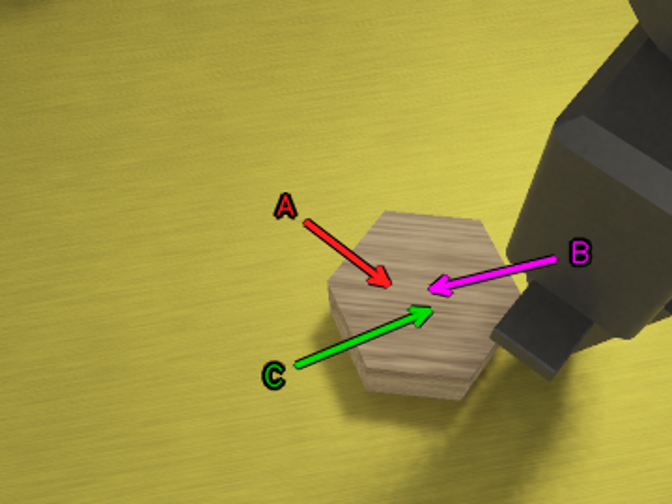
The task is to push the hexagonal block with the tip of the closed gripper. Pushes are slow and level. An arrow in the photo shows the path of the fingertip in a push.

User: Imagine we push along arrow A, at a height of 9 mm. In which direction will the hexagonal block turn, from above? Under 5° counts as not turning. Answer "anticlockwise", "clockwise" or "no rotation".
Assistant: no rotation
